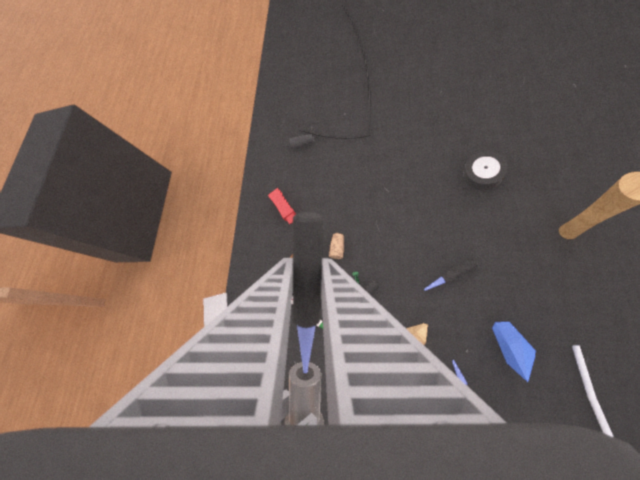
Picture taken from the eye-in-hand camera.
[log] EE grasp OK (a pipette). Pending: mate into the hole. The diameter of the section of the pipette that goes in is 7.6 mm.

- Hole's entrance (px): [305, 373]
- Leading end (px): [305, 371]
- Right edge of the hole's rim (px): [314, 373]
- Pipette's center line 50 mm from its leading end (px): [307, 263]
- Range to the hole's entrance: 13.8 cm
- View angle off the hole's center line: 46°
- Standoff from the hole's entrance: 4.7 mm
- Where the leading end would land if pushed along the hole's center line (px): [305, 380]
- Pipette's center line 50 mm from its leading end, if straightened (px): [307, 263]

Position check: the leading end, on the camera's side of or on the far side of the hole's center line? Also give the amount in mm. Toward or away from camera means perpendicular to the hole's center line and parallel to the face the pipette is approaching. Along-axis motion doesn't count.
Camera's side, 4.1 mm
